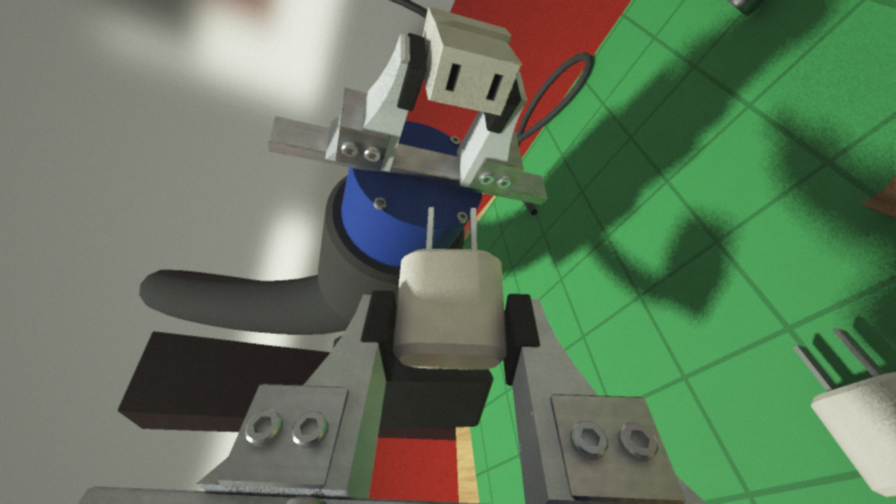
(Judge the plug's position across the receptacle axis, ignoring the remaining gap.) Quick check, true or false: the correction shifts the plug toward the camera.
True
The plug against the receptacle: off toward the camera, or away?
away
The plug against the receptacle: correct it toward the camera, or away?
toward the camera
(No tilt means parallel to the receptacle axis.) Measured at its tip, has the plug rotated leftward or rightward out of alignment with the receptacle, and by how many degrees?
Rightward, 11°
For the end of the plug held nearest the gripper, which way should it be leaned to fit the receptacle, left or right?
right
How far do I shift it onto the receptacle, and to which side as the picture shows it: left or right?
17 mm to the right
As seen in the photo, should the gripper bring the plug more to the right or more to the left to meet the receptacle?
It should bring it more to the right.
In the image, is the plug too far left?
Yes
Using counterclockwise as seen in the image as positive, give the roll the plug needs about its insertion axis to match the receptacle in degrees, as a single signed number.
-16
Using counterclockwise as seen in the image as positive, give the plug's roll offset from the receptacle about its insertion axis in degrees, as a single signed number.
16
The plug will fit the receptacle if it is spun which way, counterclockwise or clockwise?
clockwise
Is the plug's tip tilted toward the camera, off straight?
Yes.
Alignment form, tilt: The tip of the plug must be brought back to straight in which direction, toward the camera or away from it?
The tip must be brought back 9° away from the camera.
